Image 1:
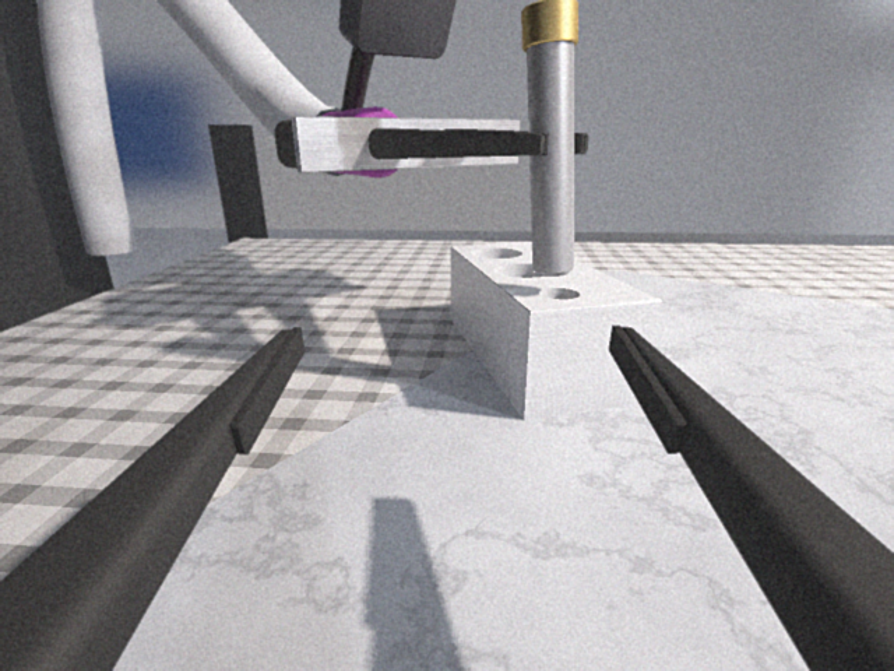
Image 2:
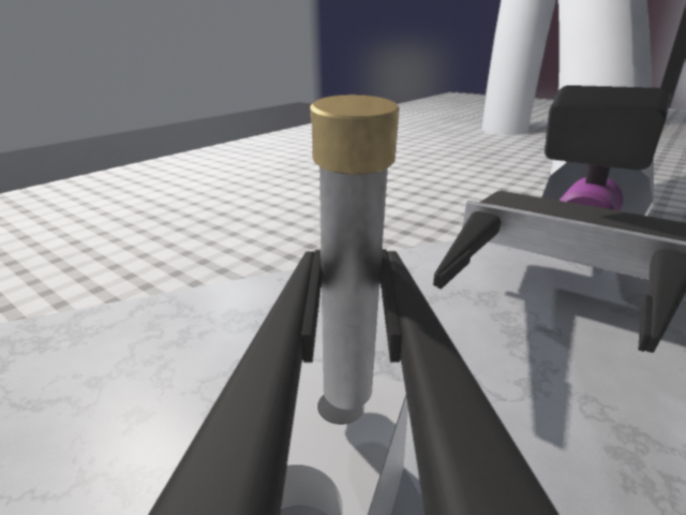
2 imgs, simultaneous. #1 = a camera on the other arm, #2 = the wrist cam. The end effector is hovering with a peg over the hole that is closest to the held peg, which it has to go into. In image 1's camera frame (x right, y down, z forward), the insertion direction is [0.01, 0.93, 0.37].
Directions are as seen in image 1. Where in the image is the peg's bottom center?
(552, 273)
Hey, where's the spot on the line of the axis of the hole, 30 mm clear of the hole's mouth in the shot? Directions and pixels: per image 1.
(565, 218)
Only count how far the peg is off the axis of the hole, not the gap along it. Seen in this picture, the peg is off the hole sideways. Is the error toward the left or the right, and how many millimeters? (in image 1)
Toward the left, 3.2 mm
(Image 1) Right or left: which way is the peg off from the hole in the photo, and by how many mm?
Left, 3.2 mm
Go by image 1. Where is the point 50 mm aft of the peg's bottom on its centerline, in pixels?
(551, 140)
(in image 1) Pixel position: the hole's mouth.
(559, 293)
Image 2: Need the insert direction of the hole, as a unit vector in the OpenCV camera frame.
[0.01, 0.89, 0.46]
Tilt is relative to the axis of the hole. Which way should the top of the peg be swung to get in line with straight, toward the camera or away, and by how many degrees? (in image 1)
Toward the camera, 3°
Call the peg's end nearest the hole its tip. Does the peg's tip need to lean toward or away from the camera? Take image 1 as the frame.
It needs to lean away from the camera.
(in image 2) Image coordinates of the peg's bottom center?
(347, 392)
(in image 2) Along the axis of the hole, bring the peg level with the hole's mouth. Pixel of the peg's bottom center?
(347, 410)
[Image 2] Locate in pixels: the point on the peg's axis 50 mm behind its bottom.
(350, 268)
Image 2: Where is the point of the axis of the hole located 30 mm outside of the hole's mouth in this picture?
(339, 335)
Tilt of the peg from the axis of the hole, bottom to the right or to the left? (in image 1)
right
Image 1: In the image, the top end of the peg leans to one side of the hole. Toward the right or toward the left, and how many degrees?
Toward the left, 5°
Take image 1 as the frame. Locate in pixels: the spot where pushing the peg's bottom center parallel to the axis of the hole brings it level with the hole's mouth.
(551, 293)
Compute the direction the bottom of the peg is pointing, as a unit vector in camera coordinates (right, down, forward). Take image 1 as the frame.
[0.08, 0.95, 0.31]
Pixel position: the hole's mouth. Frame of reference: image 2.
(341, 405)
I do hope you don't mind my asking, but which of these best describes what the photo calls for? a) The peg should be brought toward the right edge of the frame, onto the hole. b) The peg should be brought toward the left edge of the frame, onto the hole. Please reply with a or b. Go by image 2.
b
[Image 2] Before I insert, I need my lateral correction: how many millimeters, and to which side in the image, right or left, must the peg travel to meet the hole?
2.2 mm, left
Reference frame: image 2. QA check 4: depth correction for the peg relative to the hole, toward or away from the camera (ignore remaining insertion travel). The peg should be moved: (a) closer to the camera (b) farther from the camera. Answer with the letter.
b
